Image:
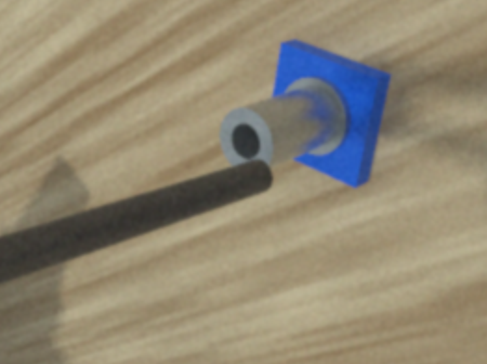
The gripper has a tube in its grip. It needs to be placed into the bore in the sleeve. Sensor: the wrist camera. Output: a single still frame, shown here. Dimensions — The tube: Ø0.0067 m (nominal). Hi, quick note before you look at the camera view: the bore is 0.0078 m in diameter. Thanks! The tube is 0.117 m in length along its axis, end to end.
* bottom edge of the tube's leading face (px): (265,192)
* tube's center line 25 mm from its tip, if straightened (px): (168,214)
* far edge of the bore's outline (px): (233,146)
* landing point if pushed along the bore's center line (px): (290,162)
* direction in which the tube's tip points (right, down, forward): [0.63, -0.13, 0.77]
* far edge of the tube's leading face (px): (247,180)
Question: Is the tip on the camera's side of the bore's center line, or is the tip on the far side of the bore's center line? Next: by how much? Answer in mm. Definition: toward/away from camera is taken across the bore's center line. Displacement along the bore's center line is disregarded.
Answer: 9.3 mm to the camera's side
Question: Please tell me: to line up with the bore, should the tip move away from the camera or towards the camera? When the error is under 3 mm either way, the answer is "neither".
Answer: away
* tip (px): (259,175)
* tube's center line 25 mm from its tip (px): (165,206)
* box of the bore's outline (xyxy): [231, 123, 260, 159]
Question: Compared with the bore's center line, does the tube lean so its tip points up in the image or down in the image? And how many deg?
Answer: 4° down
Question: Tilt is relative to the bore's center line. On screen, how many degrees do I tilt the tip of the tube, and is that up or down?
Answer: 4°, up
